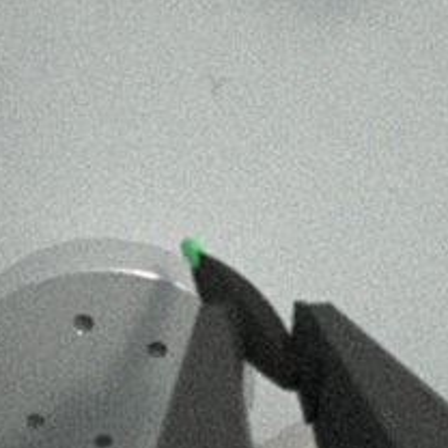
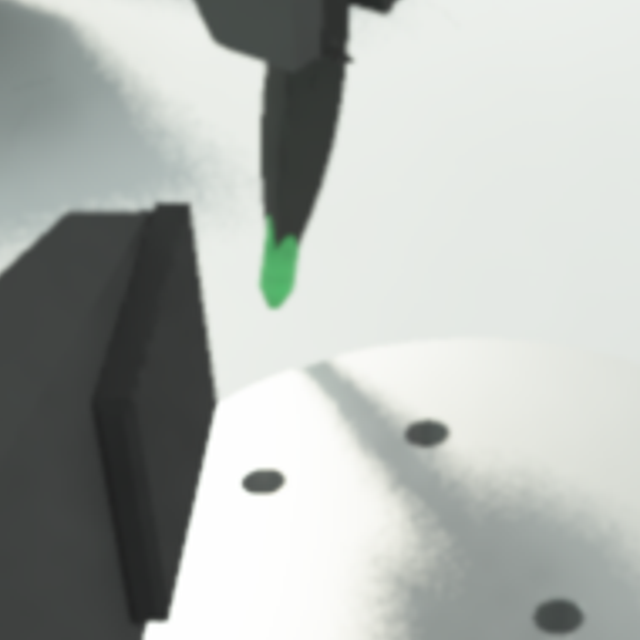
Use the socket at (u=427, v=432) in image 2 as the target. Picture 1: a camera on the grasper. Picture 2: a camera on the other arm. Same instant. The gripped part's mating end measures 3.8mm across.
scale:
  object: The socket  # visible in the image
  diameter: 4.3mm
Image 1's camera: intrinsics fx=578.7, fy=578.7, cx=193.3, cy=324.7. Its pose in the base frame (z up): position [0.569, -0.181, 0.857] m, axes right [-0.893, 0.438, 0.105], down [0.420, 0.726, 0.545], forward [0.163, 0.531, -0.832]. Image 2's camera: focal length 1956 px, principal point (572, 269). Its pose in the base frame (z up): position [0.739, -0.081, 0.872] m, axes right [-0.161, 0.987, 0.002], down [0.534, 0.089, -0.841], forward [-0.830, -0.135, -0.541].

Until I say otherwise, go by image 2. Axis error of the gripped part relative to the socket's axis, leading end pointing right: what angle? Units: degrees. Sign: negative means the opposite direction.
-12

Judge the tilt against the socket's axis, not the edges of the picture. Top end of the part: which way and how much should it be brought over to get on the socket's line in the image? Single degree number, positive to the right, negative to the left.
-12°

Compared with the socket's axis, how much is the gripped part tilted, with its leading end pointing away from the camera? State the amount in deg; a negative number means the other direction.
-9

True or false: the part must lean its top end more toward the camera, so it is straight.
True

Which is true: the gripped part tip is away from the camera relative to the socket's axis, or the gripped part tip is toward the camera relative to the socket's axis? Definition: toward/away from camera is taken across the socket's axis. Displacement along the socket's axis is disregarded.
Away

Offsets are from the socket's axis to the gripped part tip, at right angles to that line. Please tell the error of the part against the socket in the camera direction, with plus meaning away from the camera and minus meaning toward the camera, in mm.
+21.4 mm
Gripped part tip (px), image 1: (185, 241)
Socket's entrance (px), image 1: (157, 350)
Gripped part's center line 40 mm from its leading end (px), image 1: (290, 376)
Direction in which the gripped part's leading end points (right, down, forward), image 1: [-0.35, -0.55, 0.76]
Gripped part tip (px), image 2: (273, 306)
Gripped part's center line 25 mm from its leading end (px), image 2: (305, 73)
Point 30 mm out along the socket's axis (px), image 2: (413, 153)
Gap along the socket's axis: 1.3 mm
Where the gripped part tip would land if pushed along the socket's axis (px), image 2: (274, 317)
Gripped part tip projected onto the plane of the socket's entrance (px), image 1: (184, 238)
